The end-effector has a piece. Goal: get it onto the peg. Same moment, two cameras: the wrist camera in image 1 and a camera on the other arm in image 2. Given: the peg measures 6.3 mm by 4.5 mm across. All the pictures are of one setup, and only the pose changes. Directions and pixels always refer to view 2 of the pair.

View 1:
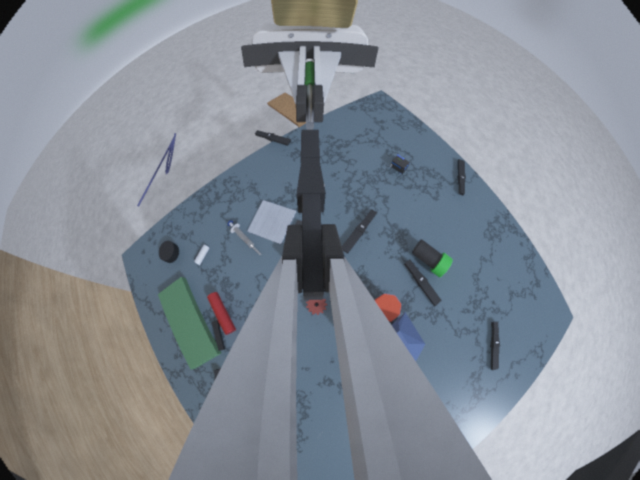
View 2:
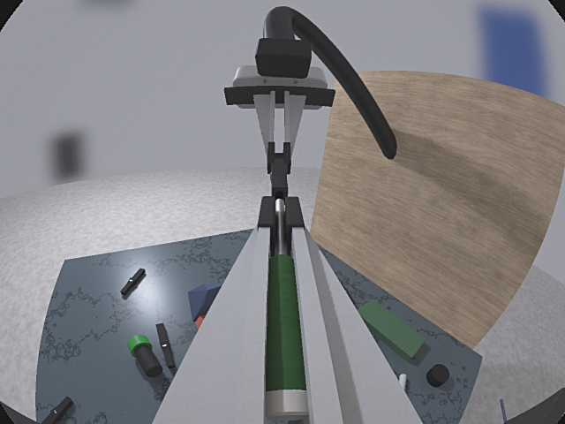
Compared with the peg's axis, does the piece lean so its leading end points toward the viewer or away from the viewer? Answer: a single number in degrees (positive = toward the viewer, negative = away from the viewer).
0
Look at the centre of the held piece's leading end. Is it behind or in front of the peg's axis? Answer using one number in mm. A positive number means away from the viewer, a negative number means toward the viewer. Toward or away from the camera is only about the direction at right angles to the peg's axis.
0.0
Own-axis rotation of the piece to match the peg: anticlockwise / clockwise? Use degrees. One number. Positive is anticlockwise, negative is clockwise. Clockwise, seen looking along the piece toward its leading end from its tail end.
0
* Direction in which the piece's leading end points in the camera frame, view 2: [0.03, 0.49, -0.87]

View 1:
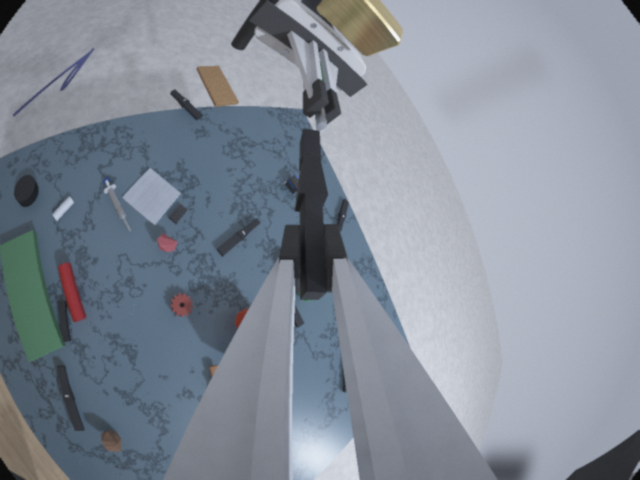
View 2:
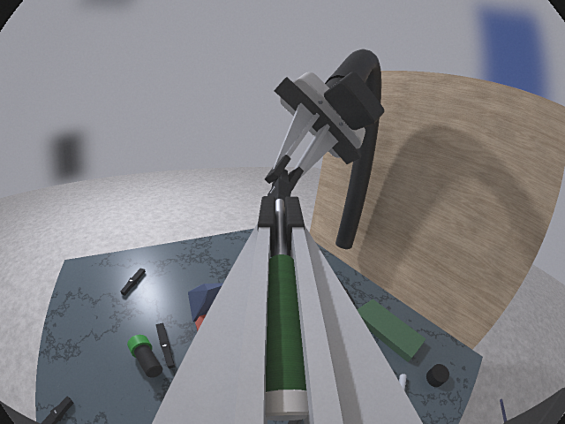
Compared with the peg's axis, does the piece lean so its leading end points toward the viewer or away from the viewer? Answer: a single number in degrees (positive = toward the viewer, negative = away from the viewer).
+2
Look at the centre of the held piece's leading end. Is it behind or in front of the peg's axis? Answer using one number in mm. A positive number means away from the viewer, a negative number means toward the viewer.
+9.2
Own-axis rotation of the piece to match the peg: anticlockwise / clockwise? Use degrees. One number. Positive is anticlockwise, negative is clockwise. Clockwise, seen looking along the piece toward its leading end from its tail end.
-32
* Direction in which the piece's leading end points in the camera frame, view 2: [0.02, 0.46, -0.89]

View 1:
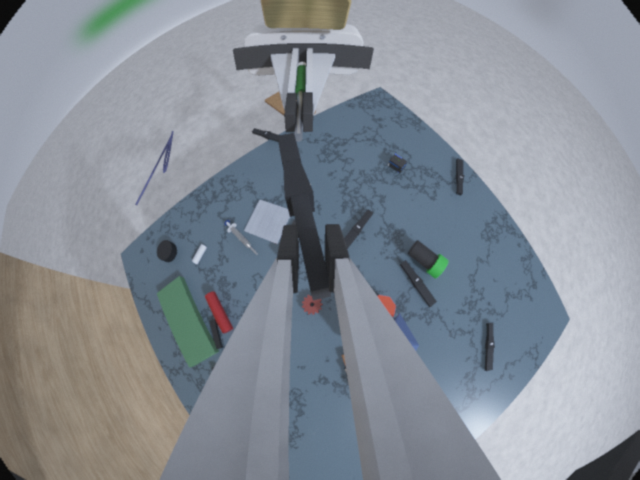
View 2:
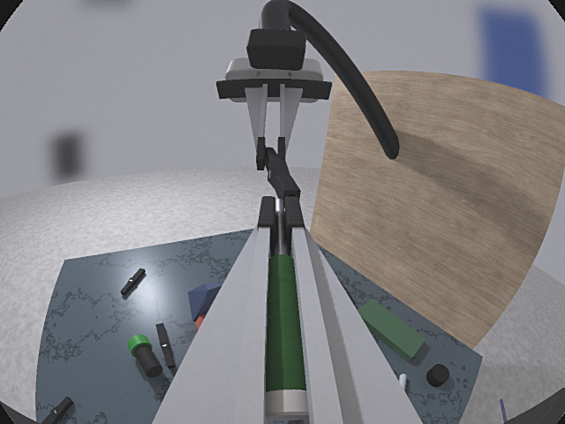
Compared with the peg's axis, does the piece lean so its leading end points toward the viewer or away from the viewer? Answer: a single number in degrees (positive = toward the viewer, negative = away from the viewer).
-5
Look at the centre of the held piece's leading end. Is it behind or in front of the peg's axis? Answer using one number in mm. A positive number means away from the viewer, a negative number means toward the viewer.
-0.2
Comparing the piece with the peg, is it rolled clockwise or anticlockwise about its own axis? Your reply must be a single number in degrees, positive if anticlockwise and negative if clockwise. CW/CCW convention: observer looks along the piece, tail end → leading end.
+4
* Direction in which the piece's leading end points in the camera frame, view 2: [0.22, 0.54, -0.81]

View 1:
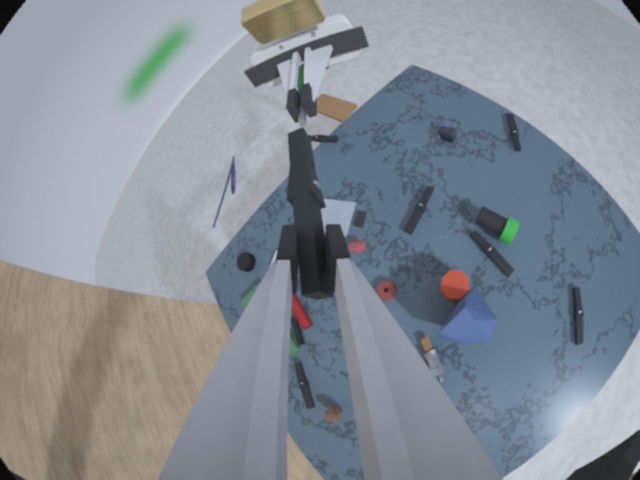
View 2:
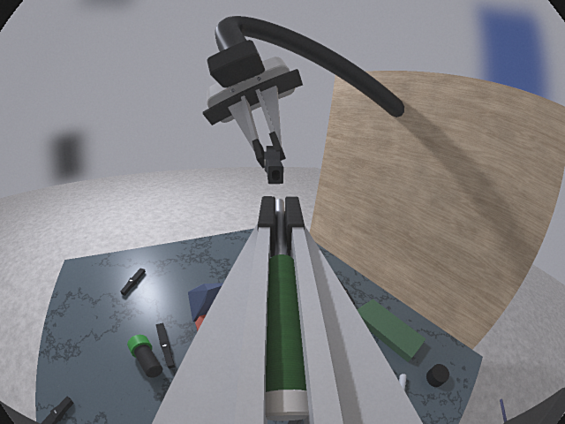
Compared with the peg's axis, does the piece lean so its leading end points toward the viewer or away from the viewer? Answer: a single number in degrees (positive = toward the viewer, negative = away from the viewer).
+3
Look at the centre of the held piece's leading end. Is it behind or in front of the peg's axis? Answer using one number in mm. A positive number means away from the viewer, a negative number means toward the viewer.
-8.1
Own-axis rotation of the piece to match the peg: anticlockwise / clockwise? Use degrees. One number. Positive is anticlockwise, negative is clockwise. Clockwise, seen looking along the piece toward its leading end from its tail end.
-1
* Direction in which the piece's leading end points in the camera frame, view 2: [0.12, 0.45, -0.89]
